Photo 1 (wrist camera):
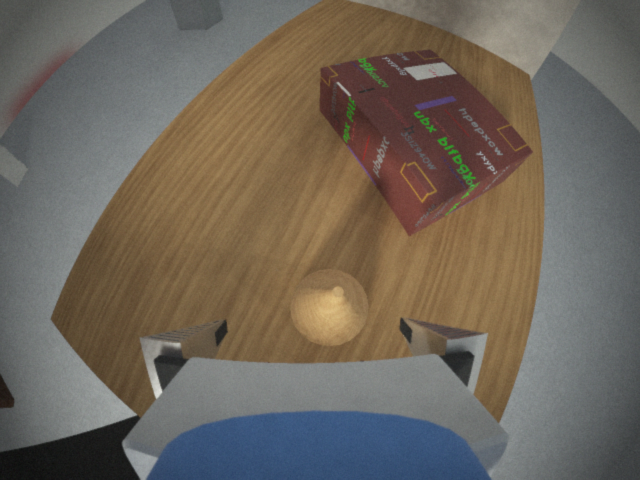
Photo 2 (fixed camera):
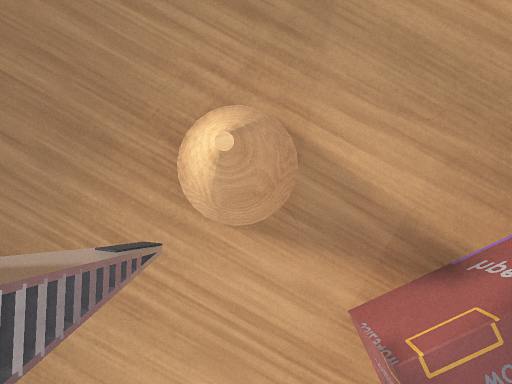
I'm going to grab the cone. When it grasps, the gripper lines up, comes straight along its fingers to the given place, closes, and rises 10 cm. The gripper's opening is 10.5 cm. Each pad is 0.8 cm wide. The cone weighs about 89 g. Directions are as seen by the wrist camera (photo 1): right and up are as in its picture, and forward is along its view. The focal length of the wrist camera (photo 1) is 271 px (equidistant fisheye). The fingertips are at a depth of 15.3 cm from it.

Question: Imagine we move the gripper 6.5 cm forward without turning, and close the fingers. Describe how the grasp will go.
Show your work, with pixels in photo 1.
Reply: Open fingertips: (251, 302) and (377, 300)
Their height above the table: 3.8 cm
Way in: clear.
The fingers overlap it by 3.5 cm from their tips.
Width at the pads: 4.6 cm
Once gripped, the pads press on it about 25° from head-on.
Weight: about 89 g
Center of mass: (331, 304)
The pads can hold that.
Answer: It's held firmly, and lifts cleanly.

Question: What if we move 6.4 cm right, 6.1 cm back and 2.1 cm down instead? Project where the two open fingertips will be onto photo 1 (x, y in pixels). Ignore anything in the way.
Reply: (340, 423) and (539, 380)

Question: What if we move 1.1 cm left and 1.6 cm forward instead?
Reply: (219, 317) and (376, 317)

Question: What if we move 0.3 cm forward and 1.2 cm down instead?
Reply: (230, 342) and (397, 340)

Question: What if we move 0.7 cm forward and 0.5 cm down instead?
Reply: (231, 330) and (396, 328)
